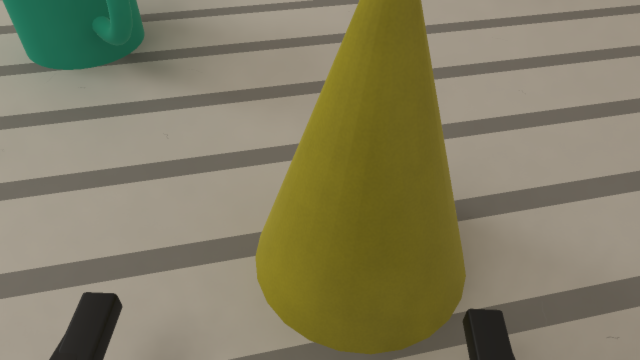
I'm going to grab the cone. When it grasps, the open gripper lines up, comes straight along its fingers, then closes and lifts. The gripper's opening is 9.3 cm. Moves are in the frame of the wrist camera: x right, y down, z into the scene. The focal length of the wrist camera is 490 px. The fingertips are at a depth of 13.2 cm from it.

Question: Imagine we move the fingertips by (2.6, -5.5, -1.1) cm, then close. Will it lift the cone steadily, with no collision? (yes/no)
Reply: no
